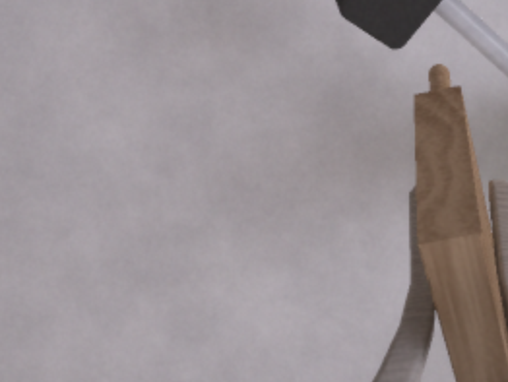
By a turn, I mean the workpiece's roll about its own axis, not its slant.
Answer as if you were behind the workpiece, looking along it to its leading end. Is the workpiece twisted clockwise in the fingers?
no

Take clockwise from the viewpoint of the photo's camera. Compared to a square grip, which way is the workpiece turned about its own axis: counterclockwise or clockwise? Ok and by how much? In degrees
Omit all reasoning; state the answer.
counterclockwise, 11°

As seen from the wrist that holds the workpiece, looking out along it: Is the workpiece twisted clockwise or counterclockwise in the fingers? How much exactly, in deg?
counterclockwise, 11°
